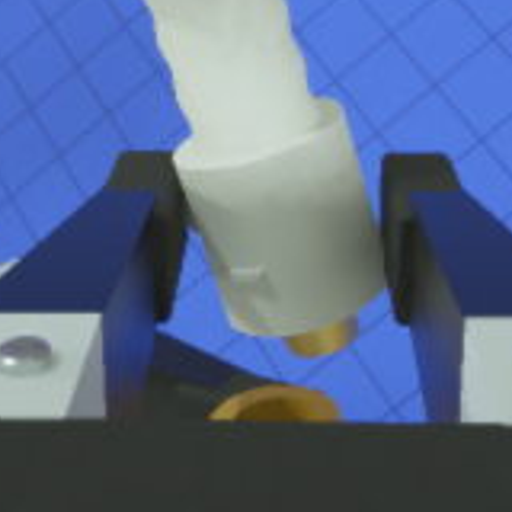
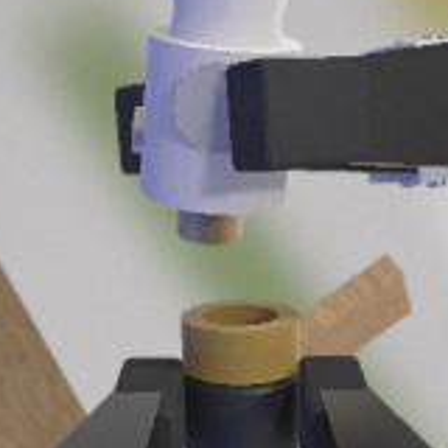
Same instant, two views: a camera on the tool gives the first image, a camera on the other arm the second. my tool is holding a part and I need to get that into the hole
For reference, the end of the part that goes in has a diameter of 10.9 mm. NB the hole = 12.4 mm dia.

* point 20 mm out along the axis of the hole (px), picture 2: (238, 191)
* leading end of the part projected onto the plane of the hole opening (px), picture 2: (209, 305)
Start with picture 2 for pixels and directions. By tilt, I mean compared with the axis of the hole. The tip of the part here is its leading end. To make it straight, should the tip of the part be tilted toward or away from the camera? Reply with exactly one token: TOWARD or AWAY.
TOWARD
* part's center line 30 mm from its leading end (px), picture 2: (224, 48)
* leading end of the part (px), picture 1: (323, 337)
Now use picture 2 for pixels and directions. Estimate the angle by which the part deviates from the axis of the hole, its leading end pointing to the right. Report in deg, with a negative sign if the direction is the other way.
-5.9
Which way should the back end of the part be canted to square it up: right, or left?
It should be canted left.
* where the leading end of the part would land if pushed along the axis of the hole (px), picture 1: (331, 413)
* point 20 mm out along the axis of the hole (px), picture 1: (259, 293)
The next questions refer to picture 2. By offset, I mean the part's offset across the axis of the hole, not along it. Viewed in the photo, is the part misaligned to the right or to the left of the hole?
Left
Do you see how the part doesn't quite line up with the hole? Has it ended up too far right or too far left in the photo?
It's ended up too far left.
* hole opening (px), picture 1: (274, 421)
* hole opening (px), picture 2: (240, 315)
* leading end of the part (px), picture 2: (208, 234)
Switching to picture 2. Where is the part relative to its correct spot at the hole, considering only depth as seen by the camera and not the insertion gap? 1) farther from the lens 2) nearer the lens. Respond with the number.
1
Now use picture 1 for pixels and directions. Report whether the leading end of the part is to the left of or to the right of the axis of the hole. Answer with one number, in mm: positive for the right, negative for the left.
8.2
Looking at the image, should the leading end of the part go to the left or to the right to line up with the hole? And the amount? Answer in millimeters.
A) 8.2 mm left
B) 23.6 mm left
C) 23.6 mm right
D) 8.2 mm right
A
